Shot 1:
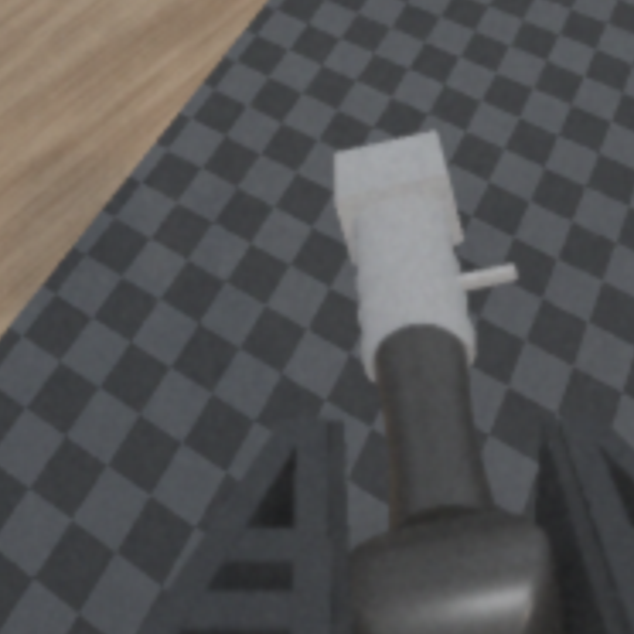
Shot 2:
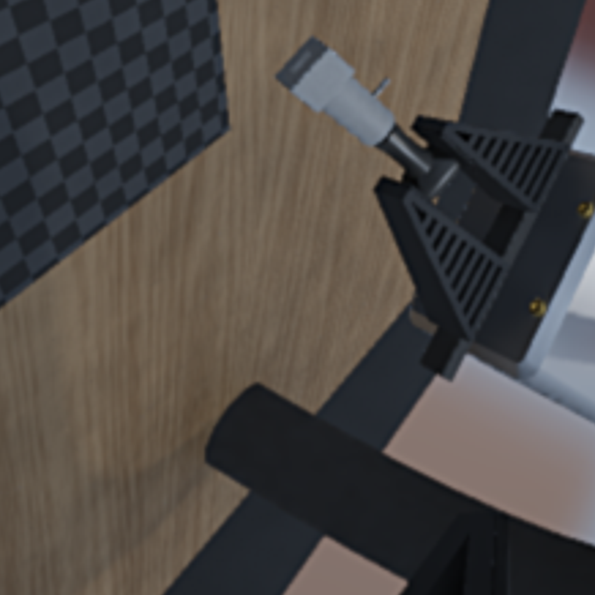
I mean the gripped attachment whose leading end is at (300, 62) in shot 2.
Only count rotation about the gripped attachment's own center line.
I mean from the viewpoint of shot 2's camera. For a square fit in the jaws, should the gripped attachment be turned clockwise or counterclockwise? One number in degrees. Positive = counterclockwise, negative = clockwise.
14.4
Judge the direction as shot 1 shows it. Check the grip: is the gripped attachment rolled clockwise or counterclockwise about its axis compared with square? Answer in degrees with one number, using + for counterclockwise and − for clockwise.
14.4
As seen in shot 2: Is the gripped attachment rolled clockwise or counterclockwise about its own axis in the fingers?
Clockwise
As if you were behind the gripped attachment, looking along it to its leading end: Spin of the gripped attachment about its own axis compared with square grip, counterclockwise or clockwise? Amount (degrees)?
Counterclockwise, 14.4°
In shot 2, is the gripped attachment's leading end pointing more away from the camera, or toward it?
Toward
